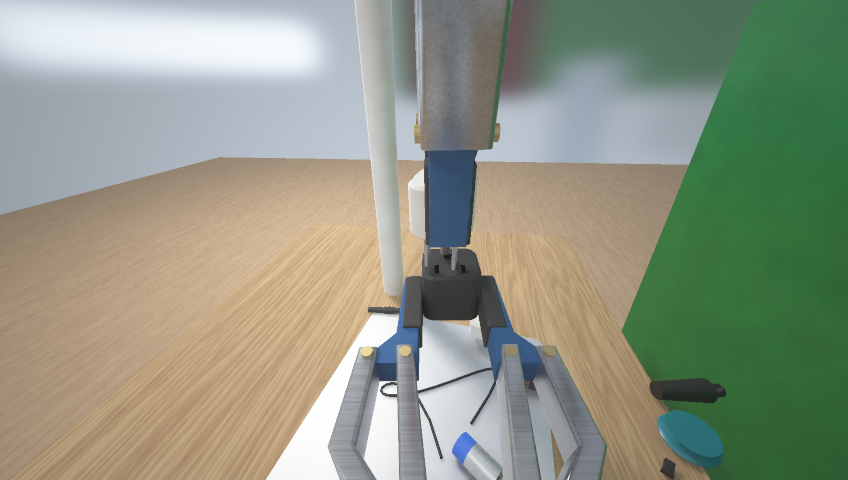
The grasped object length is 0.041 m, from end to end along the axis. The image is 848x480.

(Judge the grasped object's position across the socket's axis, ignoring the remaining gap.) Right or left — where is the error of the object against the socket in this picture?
Left

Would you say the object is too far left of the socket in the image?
Yes

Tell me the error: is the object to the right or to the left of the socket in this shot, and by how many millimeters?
To the left, 3.3 millimeters

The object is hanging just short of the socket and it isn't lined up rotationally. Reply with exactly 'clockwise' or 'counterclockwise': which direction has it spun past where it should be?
clockwise

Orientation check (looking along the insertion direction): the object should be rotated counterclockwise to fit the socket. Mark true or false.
True
